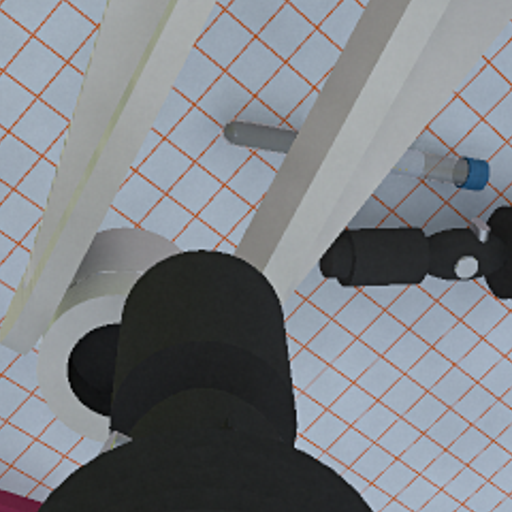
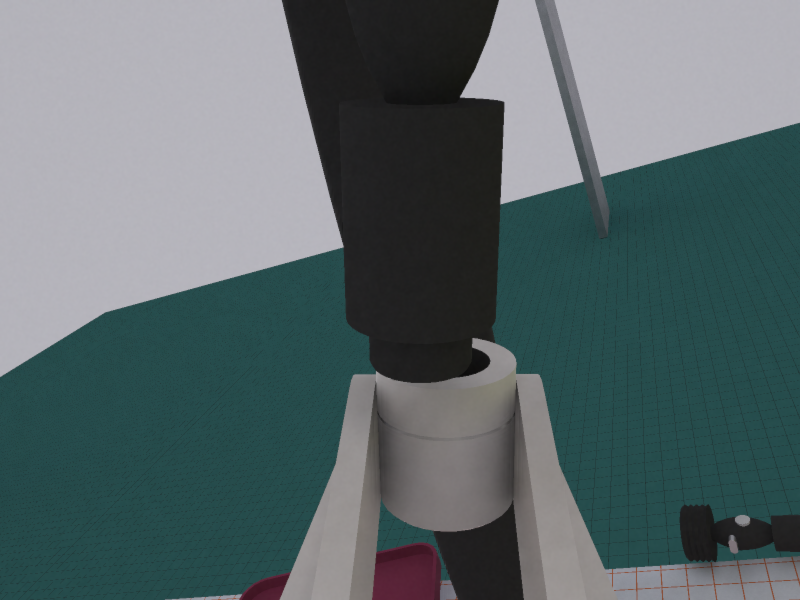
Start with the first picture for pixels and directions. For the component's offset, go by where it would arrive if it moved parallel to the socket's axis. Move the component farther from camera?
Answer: Yes
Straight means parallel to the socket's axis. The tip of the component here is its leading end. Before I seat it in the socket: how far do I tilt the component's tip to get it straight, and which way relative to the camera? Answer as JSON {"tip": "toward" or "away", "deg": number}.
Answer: {"tip": "toward", "deg": 2}
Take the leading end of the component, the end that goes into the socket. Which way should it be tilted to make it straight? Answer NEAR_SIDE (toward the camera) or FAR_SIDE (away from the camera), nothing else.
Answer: NEAR_SIDE
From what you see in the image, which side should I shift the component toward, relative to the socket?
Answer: The left
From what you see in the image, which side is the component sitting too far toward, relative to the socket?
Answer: The right
